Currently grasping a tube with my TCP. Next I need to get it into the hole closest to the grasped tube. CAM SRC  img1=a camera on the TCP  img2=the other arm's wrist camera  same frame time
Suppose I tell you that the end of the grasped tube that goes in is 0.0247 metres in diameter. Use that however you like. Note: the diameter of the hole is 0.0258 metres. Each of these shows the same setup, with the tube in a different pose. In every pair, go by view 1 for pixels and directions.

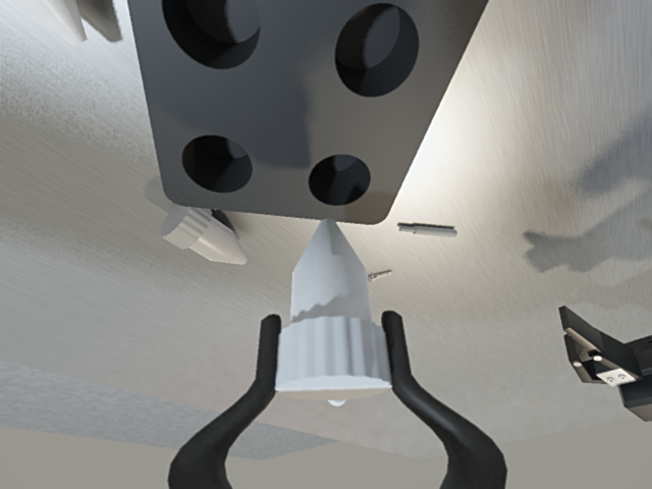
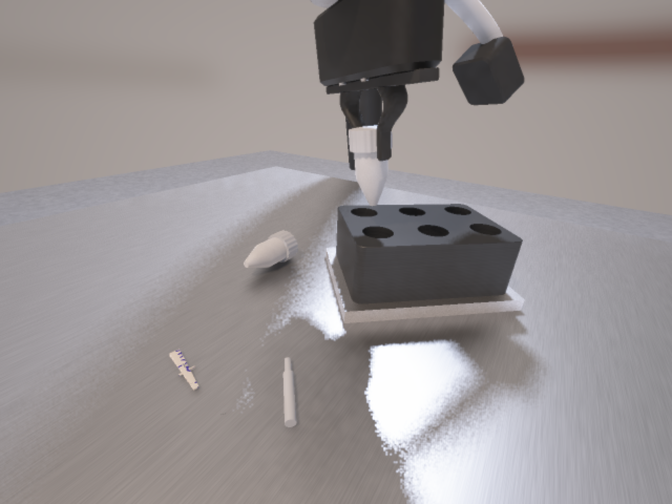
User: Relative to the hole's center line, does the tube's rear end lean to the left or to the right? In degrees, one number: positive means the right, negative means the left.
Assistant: -4

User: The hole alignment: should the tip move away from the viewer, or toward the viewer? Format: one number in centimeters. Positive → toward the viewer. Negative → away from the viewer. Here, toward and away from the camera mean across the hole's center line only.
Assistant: 0.22

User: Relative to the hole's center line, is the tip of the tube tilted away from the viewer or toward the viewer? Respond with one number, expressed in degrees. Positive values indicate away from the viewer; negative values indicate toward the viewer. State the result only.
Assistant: -7
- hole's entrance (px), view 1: (339, 181)
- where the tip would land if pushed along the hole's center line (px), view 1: (323, 188)

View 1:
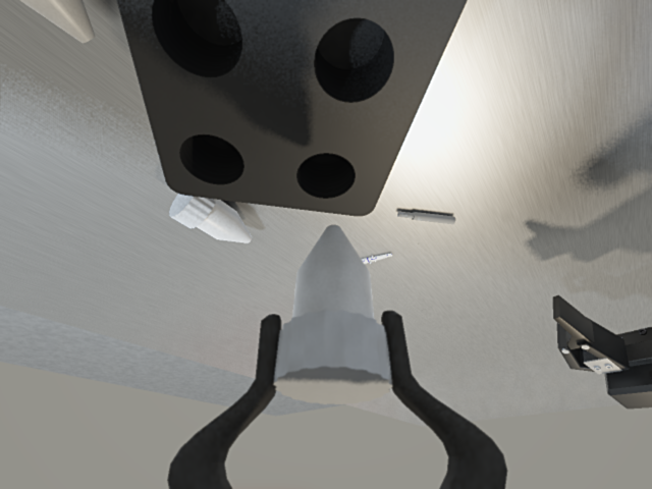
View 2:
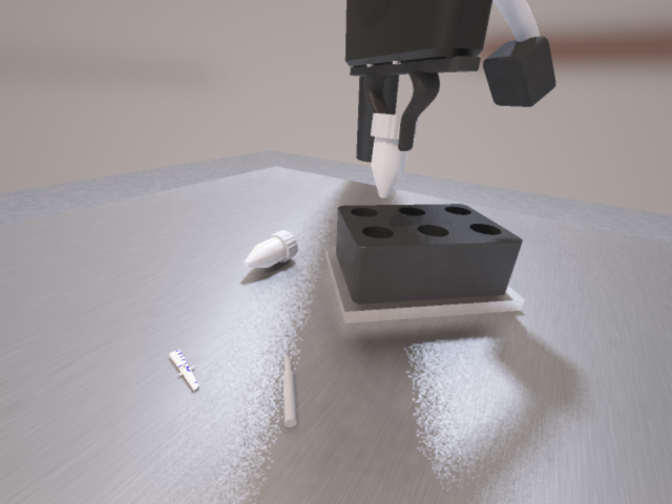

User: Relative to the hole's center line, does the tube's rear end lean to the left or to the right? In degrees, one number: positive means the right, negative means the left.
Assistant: -2

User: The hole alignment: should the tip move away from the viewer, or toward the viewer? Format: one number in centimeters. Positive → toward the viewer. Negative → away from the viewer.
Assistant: 0.00

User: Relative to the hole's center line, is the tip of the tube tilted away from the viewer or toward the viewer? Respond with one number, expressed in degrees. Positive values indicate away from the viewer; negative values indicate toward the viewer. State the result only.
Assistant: 4
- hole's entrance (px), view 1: (326, 177)
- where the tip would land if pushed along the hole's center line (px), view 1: (331, 177)

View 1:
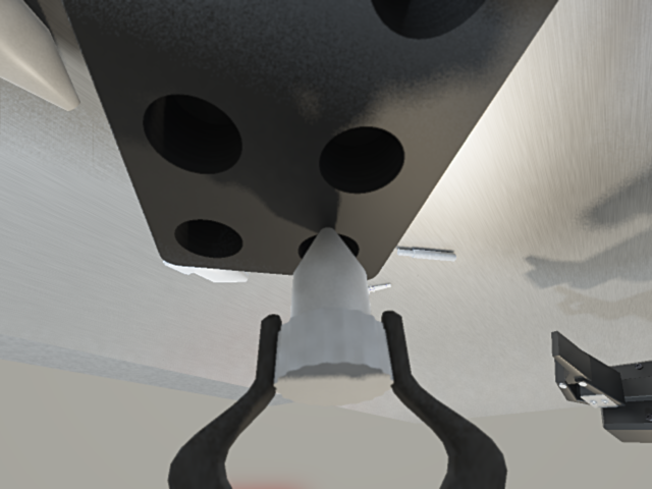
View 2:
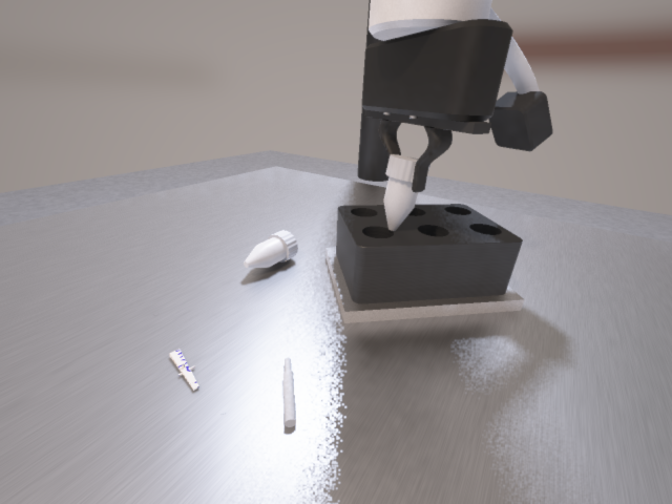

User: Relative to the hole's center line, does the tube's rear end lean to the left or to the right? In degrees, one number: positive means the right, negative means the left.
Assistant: 0

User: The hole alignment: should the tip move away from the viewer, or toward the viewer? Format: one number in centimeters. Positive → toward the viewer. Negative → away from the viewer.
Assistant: -1.34

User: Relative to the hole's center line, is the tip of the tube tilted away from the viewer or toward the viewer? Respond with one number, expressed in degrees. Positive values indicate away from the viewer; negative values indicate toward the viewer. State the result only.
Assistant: 8
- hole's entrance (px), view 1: (328, 251)
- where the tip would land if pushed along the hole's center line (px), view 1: (327, 232)

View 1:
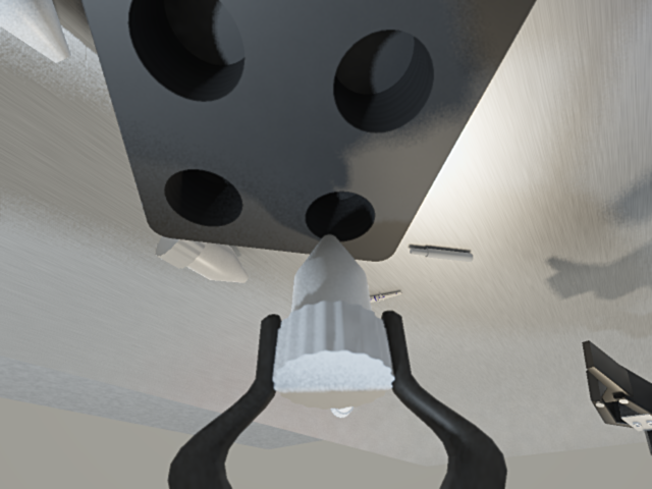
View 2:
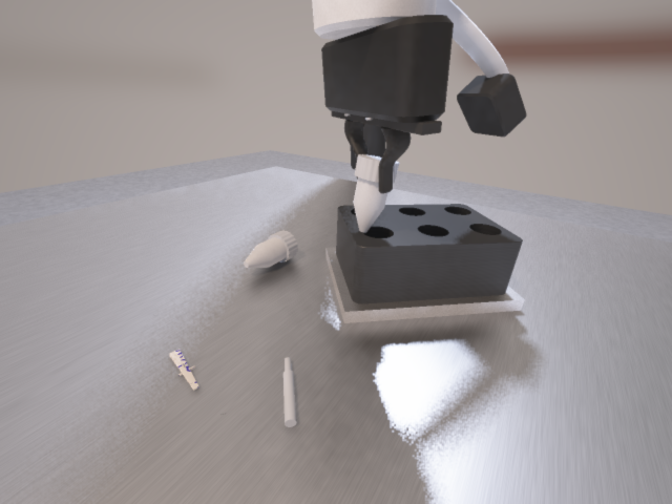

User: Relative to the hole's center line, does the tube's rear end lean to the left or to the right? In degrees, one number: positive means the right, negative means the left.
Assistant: 0

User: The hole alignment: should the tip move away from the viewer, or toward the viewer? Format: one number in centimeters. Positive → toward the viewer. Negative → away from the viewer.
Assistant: 1.13

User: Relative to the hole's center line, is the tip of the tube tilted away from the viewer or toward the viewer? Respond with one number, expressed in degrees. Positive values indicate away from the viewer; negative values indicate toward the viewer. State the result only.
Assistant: 8
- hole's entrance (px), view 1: (340, 218)
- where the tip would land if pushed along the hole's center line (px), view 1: (329, 239)

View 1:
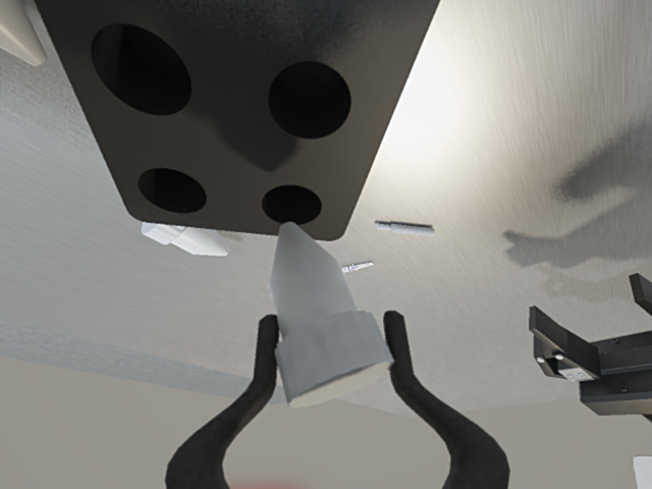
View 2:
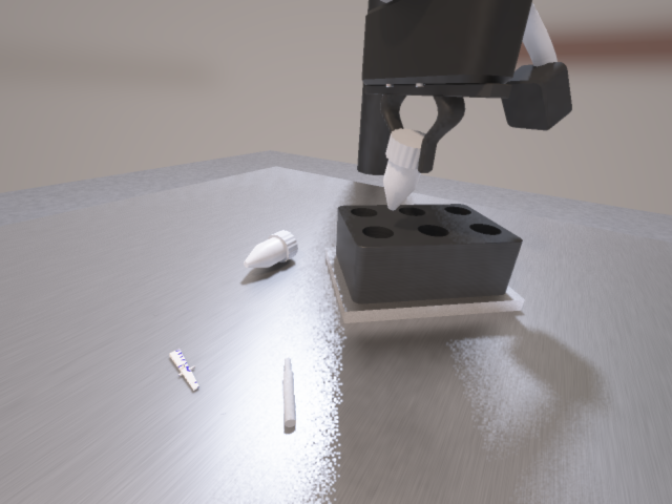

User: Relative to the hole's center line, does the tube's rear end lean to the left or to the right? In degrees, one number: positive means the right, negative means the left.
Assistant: 18

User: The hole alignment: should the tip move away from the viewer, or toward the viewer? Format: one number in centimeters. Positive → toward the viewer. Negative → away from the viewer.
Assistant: -1.02
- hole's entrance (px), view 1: (292, 206)
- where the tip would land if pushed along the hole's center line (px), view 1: (290, 189)

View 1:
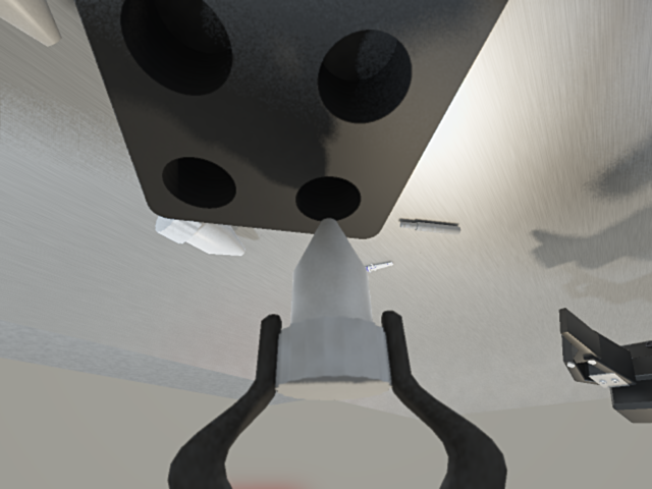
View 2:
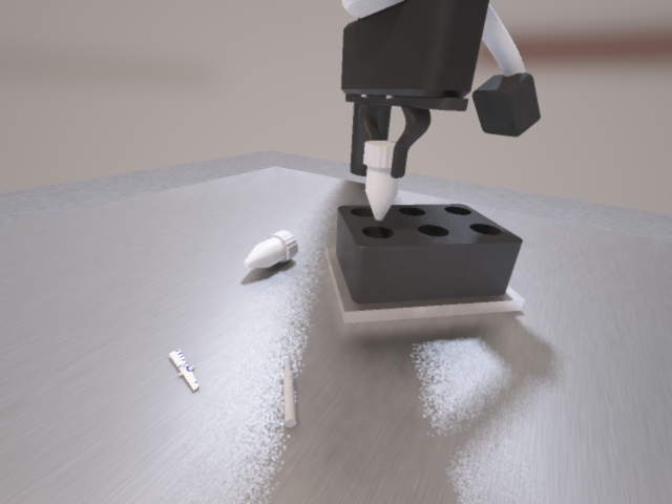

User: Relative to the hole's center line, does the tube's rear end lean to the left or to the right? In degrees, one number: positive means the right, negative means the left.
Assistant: 0

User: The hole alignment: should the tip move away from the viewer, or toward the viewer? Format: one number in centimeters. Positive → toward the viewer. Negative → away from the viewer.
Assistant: 0.02

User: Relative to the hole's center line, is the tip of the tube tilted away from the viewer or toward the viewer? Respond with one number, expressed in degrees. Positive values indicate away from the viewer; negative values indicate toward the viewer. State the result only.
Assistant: 0
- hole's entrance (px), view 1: (328, 200)
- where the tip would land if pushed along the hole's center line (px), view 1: (327, 201)
